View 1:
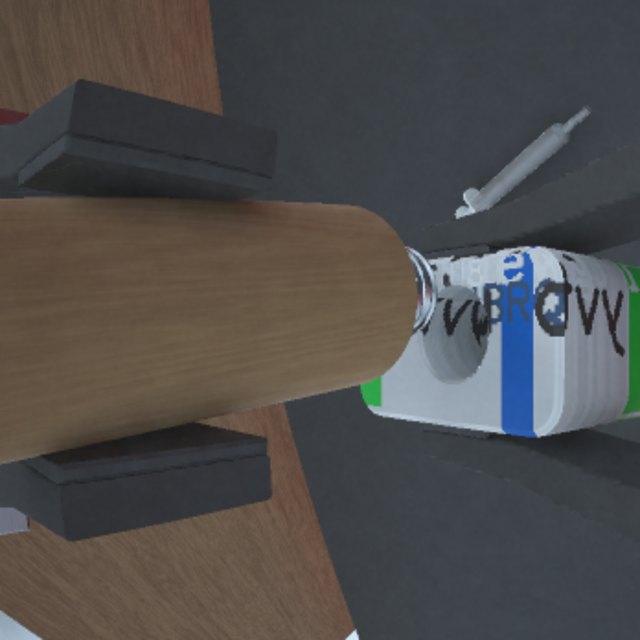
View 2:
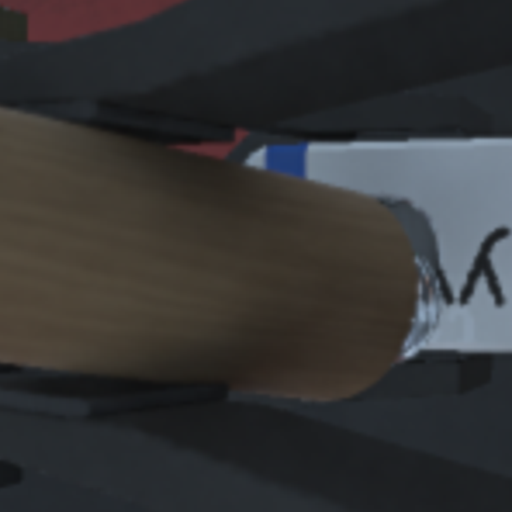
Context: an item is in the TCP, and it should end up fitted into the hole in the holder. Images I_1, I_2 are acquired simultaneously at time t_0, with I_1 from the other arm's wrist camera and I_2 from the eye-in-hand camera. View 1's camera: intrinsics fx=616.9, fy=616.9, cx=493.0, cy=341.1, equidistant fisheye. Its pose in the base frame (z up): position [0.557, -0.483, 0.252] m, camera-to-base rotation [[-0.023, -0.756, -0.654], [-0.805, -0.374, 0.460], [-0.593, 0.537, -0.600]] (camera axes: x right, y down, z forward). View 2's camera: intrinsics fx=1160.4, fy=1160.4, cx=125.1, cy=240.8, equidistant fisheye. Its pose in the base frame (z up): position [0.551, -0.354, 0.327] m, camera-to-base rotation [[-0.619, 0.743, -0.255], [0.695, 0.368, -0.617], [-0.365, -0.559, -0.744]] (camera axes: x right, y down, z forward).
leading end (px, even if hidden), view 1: (399, 291)
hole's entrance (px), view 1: (451, 332)
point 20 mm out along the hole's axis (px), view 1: (353, 331)
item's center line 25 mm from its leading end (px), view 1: (296, 299)
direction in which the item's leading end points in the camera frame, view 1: [0.42, -0.11, 0.90]
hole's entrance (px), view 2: (381, 255)
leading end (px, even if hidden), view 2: (393, 305)
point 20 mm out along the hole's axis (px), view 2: (340, 252)
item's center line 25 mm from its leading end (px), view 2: (279, 285)
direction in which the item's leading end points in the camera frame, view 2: [0.71, 0.14, 0.69]
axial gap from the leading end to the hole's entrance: 8.2 mm
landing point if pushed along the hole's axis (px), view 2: (408, 303)
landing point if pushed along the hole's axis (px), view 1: (436, 293)
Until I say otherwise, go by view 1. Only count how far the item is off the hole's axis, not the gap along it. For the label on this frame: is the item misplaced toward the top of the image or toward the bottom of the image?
Top
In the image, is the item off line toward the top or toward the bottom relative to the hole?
Toward the top
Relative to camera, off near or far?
Far
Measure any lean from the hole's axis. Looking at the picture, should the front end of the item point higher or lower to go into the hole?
lower
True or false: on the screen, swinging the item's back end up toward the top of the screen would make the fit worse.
False
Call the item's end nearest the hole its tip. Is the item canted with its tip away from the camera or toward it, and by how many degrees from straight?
Tip away from the camera, 18.3°
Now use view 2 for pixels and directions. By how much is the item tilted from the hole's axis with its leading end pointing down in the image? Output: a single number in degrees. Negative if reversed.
6.6
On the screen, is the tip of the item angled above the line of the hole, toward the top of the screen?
No
